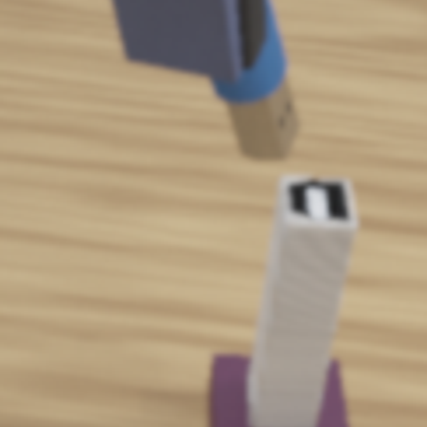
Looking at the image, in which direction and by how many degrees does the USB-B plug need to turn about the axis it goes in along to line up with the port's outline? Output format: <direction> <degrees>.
counterclockwise 21
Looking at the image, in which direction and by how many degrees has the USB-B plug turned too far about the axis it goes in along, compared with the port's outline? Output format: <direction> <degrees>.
clockwise 21
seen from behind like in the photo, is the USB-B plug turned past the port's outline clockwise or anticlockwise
clockwise
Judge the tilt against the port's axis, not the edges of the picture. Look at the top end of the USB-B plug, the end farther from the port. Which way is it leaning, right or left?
Left
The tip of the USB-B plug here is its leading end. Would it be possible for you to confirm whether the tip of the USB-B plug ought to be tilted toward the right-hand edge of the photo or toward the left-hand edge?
It ought to be tilted toward the left-hand edge.
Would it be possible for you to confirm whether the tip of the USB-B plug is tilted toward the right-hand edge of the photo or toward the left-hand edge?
It is tilted toward the right-hand edge.
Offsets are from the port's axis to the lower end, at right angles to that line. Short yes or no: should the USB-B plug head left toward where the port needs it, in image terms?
No
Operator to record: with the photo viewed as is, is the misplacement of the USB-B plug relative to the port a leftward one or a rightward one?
Leftward
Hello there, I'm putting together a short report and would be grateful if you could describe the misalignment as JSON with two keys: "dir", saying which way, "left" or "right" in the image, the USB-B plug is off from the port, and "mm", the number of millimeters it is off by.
{"dir": "left", "mm": 8.1}
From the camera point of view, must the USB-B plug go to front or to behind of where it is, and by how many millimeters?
To front, 9.1 mm
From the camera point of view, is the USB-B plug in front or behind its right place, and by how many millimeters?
Behind, 9.1 mm
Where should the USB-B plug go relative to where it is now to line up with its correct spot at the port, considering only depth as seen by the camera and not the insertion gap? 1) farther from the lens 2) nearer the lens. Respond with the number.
2
